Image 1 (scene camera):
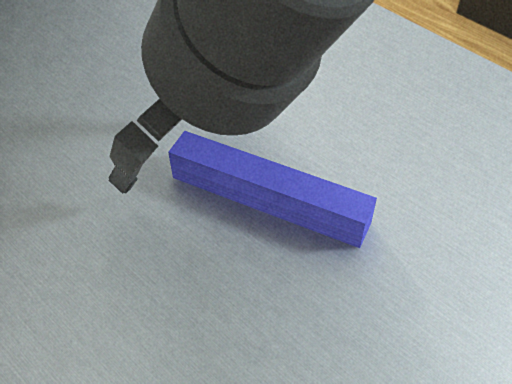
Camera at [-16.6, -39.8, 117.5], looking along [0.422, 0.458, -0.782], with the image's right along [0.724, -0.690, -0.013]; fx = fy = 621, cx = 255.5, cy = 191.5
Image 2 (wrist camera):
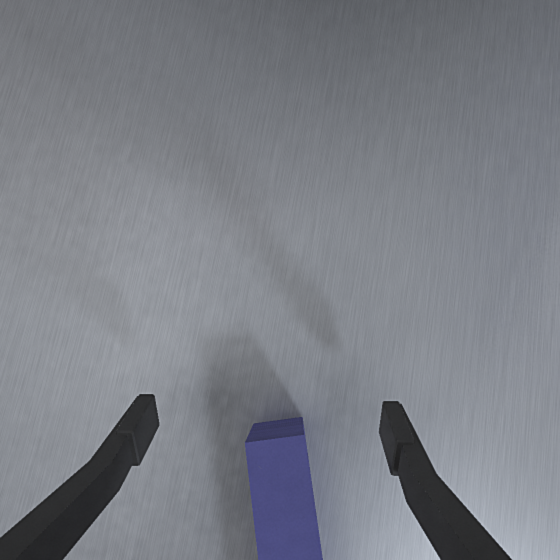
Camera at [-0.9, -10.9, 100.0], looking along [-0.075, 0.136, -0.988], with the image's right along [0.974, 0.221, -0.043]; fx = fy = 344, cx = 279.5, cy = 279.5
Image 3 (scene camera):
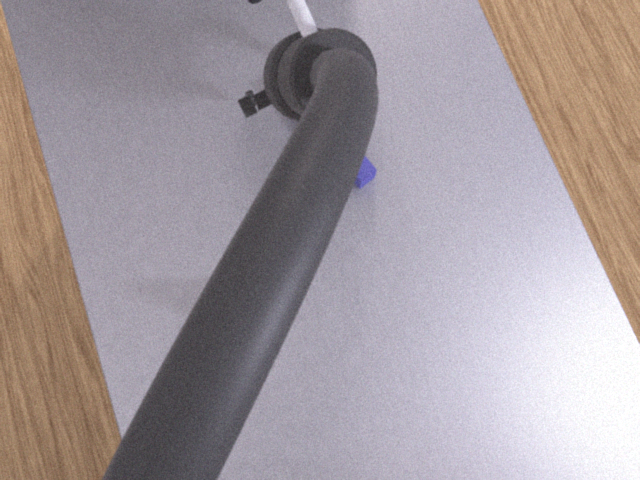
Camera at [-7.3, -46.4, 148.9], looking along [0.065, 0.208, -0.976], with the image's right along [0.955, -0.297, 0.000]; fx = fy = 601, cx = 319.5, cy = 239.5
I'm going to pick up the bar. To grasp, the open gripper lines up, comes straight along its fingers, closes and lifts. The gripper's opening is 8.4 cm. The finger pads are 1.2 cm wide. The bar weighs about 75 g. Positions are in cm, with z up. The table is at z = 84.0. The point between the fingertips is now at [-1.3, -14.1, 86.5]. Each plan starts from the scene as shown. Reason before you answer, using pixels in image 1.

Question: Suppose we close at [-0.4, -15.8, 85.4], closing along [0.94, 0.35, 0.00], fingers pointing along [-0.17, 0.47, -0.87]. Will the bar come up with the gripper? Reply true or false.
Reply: Open fingertips: [160, 201] and [220, 119]
Their height above the table: 1.4 cm
Way in: clear.
The fingers overlap it by 1.9 cm from their tips.
Width at the pads: 2.1 cm
Once gripped, the pads press on it head-on.
Weight: about 75 g
Center of mass: [269, 187]
The pads can hold that.
Answer: true

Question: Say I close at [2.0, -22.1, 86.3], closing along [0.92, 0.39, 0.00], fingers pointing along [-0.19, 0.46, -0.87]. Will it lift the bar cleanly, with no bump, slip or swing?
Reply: Open fingertips: [255, 230] and [303, 138]
Their height above the table: 2.3 cm
Way in: clear.
The fingers overlap it by 0.9 cm from their tips.
Width at the pads: 2.2 cm
Once gripped, the pads press on it head-on.
Weight: about 75 g
Center of mass: [269, 187]
The pads can hold that.
Answer: Yes.
